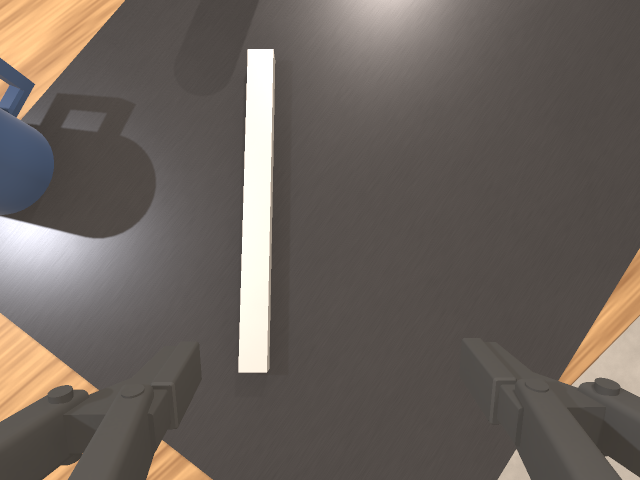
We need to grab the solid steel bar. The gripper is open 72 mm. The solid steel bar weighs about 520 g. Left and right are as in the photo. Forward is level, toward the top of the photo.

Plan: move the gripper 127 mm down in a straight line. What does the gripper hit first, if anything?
Nothing
